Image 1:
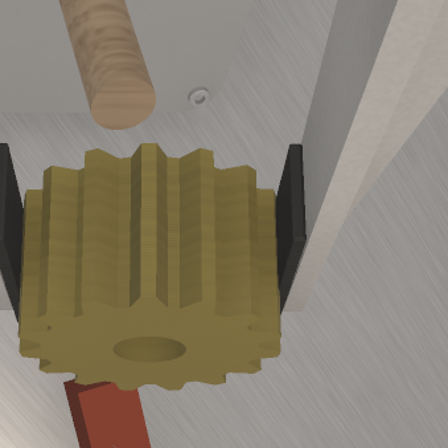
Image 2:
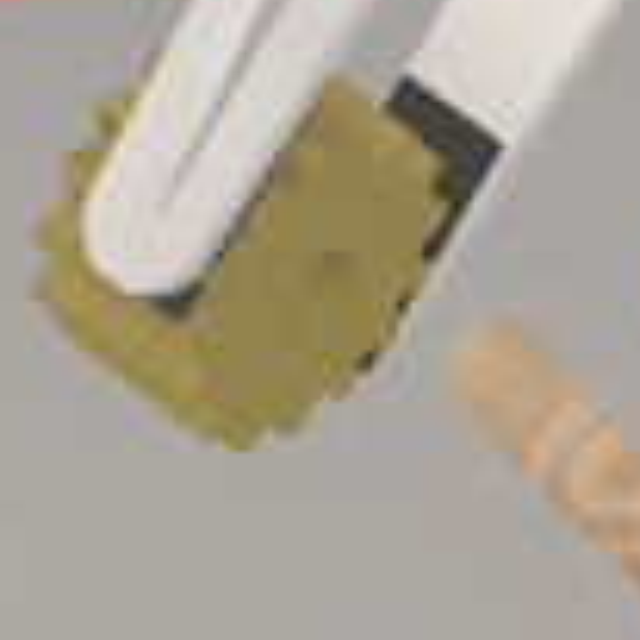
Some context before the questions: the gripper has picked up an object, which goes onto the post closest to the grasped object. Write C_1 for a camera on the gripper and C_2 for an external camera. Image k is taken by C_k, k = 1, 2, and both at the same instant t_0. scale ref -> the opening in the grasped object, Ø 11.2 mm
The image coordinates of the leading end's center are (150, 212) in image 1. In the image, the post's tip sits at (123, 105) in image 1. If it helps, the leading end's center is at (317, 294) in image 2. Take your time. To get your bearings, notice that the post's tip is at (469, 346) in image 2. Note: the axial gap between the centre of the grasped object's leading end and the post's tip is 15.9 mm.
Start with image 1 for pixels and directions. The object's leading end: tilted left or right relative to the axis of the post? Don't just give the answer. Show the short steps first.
Leading end at (150, 212)
20 mm back along its center line: (149, 329)
If it were straight, that would be at (181, 314)
The difference has a component of 35.1 px left
At about 6.6 px/mm, that's 35.1 / 6.6 = 5.3 mm
Its back end leans asin(5.3 / 20) = 15° that way, so its leading end points right
Answer: right
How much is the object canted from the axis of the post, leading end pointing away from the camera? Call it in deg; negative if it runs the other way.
-9
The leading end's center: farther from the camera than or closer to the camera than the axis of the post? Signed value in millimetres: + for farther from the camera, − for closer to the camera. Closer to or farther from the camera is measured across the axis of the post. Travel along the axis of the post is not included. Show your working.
Image 1: leading end at (150, 212), post at (123, 105)
Image 2: leading end at (317, 294), post at (469, 346)
Let g be the gap along the axis, d the offset away from image 1's camera, and s the offset to the right in image 1
s ≈ -1.0 mm
In image 1 it looks 16.8 mm out along the axis: 0.72 g + 0.69 d = 16.8
In image 2 it looks 7.6 mm across the axis (down is positive): 1.0 d + 0.04 s = 7.6
Solving: g = 16.0 mm, d = 7.6 mm
Answer: 7.6
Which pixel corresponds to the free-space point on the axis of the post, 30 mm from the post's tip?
(169, 253)
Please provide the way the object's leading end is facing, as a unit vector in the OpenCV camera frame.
[0.01, -0.96, 0.29]
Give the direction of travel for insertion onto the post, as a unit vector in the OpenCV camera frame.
[-0.23, -0.86, 0.46]
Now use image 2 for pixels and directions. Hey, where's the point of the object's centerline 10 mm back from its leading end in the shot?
(251, 244)
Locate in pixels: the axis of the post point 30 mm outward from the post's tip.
(273, 149)
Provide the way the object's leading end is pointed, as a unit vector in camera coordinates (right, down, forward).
[0.76, 0.58, -0.29]
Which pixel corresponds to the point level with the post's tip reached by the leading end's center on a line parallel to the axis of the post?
(421, 398)
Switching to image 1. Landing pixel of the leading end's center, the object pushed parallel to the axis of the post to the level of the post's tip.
(127, 138)
